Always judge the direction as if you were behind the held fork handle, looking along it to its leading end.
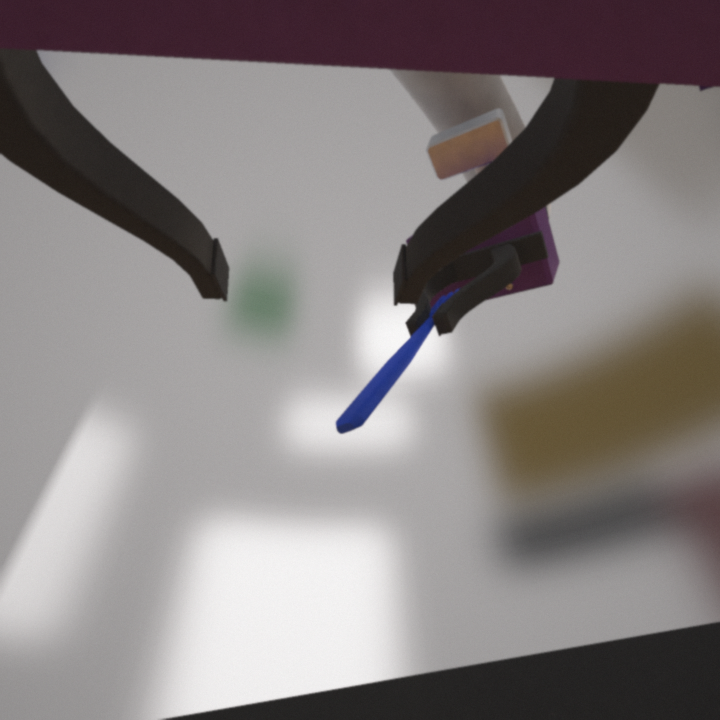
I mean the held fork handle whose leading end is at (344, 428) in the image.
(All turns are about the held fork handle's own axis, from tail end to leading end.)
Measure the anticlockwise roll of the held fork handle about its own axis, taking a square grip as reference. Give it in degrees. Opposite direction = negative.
-11

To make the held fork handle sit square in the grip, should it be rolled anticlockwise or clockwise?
Anticlockwise
